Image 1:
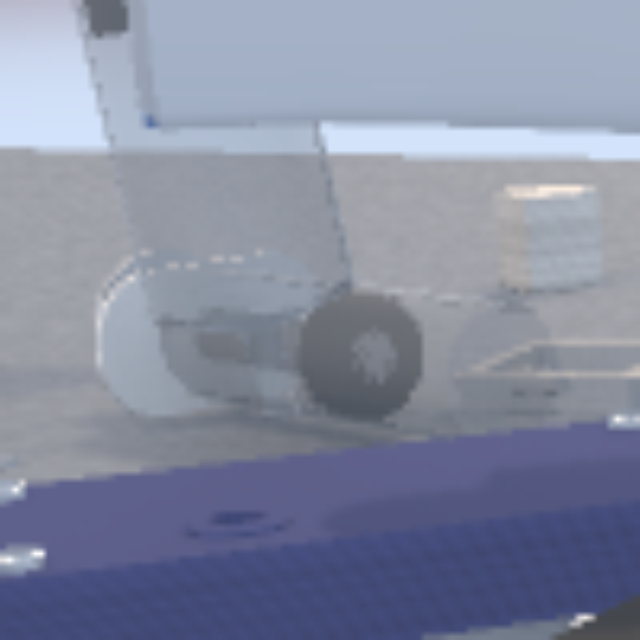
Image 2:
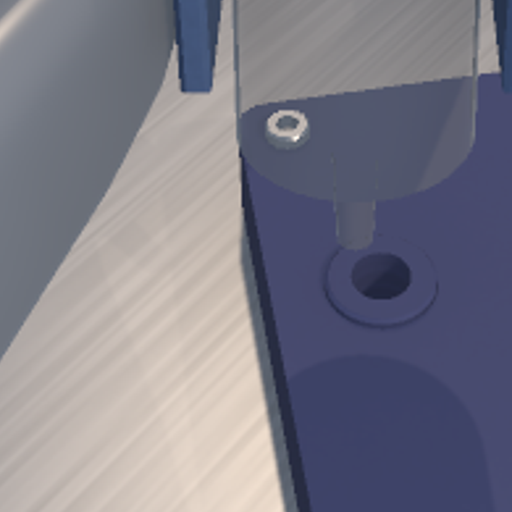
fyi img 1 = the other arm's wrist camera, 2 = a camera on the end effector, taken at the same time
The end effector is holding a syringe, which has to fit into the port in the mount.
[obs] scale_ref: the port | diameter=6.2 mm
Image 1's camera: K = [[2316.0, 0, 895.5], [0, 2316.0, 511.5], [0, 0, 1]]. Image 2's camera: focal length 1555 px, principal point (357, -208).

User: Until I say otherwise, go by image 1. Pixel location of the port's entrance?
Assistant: (237, 517)

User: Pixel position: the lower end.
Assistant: (281, 415)

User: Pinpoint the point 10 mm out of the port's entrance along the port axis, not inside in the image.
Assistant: (228, 430)

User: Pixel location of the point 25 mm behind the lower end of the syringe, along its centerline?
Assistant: (228, 193)

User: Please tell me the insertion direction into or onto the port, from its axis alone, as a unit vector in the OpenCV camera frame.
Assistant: [0.03, 0.97, 0.25]

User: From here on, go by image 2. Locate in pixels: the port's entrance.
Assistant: (381, 275)

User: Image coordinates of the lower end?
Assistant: (354, 238)

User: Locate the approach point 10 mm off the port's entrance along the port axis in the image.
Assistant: (381, 205)

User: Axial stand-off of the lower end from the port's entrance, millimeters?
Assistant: 11.8 mm

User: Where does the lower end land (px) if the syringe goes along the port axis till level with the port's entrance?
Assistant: (355, 322)

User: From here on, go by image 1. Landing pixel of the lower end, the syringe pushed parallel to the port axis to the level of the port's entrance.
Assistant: (291, 518)

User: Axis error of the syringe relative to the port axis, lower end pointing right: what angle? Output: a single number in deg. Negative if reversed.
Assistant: +7

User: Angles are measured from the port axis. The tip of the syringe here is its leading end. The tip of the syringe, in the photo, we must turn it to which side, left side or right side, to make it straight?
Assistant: left

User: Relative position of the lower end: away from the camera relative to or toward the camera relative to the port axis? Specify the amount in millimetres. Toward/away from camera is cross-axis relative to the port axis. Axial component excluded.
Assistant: Toward, 3.1 mm
